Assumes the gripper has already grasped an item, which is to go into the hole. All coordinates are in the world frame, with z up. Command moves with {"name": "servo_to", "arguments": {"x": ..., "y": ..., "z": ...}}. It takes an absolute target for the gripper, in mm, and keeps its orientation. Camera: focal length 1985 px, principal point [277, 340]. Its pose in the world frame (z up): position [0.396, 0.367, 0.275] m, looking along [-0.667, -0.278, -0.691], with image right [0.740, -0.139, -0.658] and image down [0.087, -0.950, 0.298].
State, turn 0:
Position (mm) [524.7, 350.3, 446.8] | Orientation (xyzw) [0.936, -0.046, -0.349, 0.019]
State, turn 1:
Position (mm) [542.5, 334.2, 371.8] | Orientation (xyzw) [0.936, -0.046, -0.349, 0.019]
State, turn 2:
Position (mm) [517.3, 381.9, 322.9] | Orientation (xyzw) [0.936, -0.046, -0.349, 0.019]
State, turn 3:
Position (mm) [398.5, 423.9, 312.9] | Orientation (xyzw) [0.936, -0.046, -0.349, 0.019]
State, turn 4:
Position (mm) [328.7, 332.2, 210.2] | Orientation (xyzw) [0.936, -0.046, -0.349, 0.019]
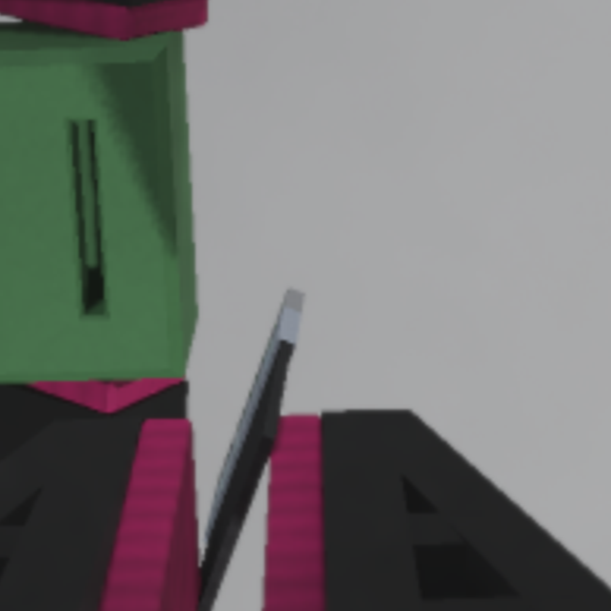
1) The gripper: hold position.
{"name": "servo_to", "arguments": {"x": 328.7, "y": 332.2, "z": 210.2}}

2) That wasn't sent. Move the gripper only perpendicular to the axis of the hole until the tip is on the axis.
{"name": "servo_to", "arguments": {"x": 320.4, "y": 340.4, "z": 217.2}}
